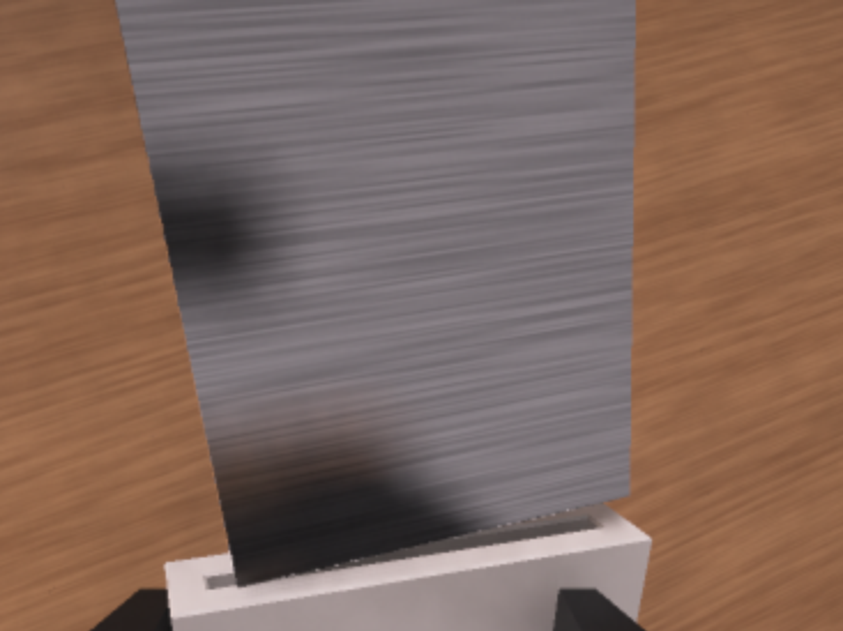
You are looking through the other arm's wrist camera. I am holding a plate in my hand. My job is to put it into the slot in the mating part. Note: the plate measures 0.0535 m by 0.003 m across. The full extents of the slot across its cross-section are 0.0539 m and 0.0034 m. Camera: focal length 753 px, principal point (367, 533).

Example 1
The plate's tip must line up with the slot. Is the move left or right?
left
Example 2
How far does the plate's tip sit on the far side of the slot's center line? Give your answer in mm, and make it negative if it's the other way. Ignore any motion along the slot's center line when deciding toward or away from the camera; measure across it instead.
-1
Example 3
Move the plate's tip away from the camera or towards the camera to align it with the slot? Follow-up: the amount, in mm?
away, 1 mm
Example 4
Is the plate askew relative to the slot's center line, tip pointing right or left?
right
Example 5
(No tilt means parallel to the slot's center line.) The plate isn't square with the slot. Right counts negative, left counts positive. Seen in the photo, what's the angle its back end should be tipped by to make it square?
-7°
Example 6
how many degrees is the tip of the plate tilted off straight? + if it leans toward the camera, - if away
+5°
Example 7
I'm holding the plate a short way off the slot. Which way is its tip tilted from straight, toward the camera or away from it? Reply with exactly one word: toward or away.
toward
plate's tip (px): (441, 536)
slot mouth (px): (414, 548)
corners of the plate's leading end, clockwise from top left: (234, 579), (616, 490), (629, 497), (237, 589)
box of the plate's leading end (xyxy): [234, 490, 629, 589]
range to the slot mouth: 9.9 cm
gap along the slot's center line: 2 mm
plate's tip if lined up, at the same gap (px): (414, 532)
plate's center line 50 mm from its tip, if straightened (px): (461, 85)
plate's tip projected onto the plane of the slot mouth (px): (440, 552)
